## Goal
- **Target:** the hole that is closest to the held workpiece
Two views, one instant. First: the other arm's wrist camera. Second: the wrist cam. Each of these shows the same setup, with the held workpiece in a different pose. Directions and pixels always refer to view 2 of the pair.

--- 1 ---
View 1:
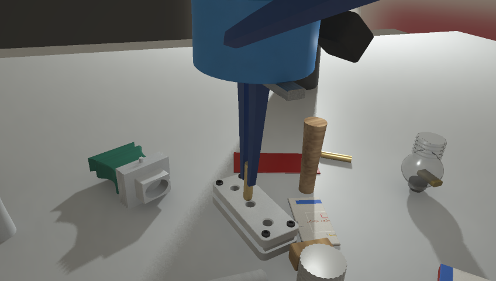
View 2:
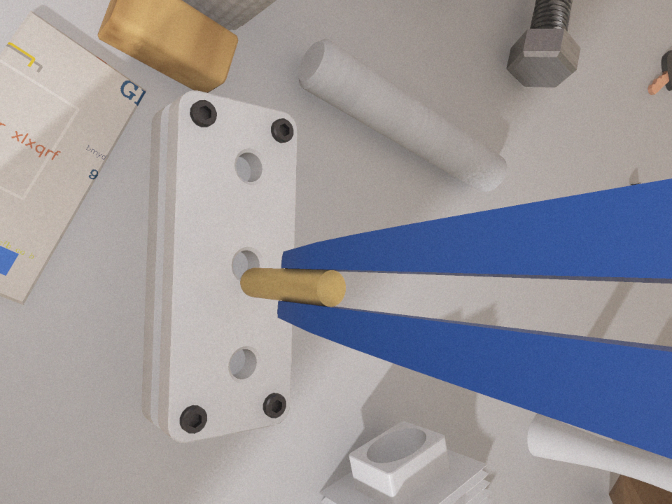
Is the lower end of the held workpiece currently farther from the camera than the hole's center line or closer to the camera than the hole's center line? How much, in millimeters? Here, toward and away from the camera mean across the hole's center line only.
0.2 mm closer

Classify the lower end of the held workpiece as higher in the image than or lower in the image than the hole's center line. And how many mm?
4.1 mm lower
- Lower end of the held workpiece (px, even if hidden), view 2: (248, 281)
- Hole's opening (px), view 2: (248, 265)

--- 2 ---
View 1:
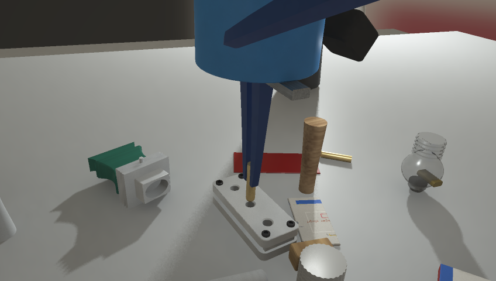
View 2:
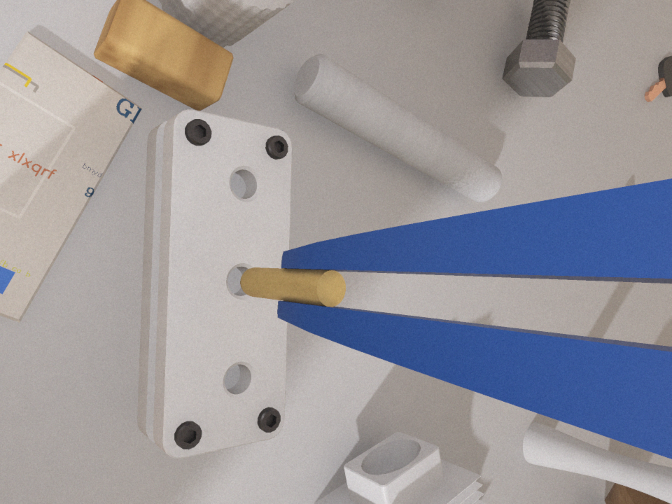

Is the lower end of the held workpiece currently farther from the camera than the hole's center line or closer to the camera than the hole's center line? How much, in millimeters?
0.0 mm

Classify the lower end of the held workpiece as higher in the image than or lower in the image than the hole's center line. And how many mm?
0.1 mm higher
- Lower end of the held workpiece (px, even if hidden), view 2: (248, 281)
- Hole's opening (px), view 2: (242, 281)
